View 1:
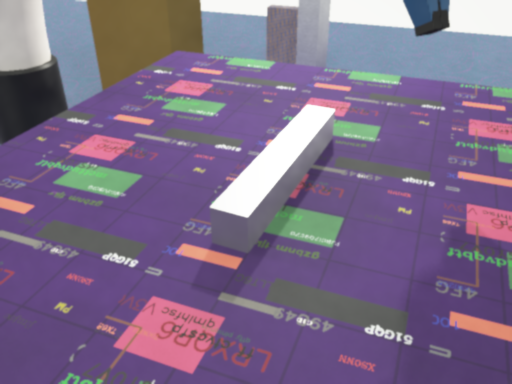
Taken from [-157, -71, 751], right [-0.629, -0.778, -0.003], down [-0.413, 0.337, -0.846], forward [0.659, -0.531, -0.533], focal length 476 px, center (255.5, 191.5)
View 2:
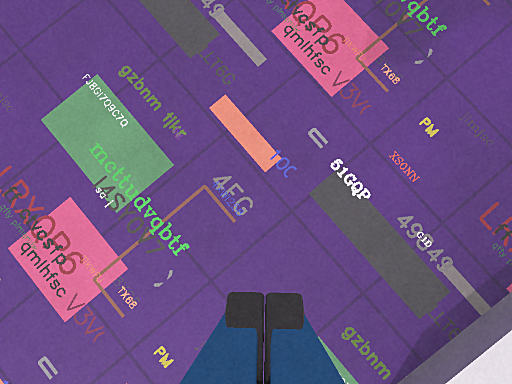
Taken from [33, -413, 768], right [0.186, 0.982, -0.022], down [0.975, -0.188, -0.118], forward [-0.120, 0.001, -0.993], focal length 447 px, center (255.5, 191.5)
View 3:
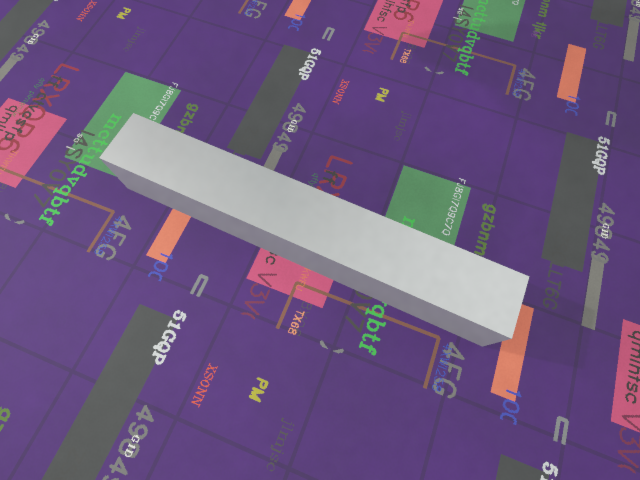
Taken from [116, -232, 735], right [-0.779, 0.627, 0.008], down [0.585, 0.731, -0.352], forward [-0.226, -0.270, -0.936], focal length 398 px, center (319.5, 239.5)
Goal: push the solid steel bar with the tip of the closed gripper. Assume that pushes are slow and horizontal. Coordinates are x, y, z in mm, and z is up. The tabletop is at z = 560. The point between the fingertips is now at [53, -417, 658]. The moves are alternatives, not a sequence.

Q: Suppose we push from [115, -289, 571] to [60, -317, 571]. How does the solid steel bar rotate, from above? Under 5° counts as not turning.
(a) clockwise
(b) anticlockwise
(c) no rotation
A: a

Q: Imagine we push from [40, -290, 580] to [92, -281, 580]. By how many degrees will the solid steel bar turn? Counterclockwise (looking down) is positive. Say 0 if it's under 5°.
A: -26

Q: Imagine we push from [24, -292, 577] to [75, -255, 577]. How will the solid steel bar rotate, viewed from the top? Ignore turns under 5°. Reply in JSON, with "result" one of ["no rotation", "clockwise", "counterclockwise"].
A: {"result": "clockwise"}

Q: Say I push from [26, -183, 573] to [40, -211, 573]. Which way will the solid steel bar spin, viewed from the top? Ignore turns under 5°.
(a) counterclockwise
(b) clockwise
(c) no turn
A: c

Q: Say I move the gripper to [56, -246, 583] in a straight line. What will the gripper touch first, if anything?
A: The solid steel bar
